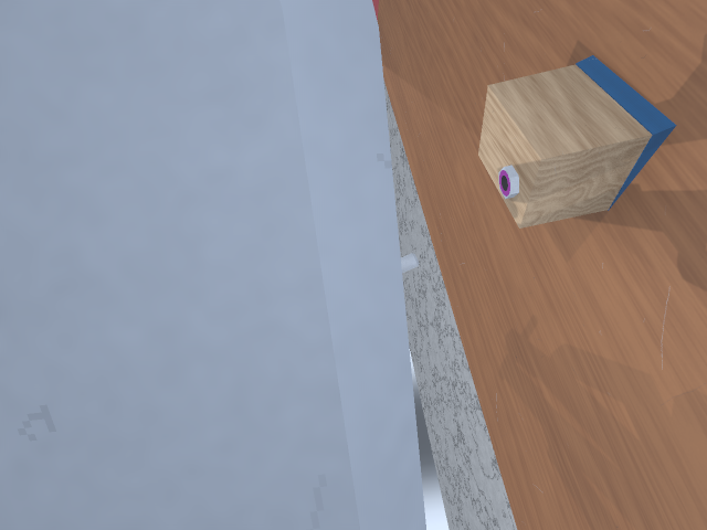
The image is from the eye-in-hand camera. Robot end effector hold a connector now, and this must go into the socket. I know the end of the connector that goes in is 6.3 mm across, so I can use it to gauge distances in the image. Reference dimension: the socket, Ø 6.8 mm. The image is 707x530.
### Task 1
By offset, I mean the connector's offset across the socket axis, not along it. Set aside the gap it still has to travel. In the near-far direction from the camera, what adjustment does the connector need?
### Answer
Move it farther from the camera.

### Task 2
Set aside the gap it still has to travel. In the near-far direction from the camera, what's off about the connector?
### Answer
It's too near the camera.

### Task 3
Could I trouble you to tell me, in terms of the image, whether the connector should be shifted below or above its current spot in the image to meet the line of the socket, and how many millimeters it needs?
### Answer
Above, 23.9 mm

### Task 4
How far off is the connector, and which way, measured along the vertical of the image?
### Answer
23.9 mm toward the bottom

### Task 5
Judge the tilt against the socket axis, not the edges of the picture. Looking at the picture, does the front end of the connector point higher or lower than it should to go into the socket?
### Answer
higher

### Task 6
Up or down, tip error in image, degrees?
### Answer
Up 12.4°

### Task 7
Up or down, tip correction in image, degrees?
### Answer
Down 12.4°
